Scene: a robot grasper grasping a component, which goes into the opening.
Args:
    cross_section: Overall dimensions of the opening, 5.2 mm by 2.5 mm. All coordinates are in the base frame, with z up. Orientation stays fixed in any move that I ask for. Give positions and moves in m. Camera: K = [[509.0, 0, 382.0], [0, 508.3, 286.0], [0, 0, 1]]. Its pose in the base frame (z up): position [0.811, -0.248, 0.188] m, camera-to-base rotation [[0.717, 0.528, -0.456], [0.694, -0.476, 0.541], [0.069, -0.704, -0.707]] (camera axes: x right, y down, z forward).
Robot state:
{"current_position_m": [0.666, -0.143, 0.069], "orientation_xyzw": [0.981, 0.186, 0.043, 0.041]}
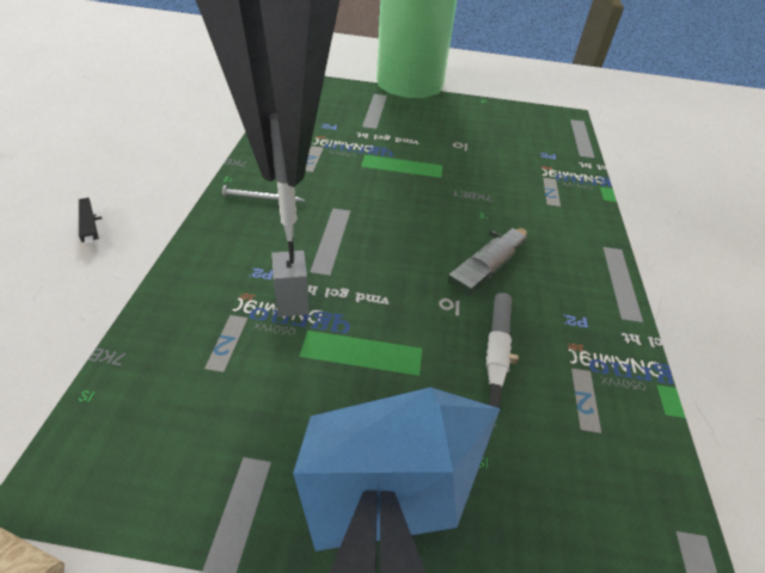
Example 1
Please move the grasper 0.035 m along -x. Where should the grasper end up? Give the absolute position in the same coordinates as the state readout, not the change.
[0.631, -0.143, 0.069]

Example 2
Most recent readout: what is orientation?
[0.981, 0.186, 0.043, 0.041]

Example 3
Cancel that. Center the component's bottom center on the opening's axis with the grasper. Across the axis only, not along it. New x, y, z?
[0.664, -0.144, 0.069]
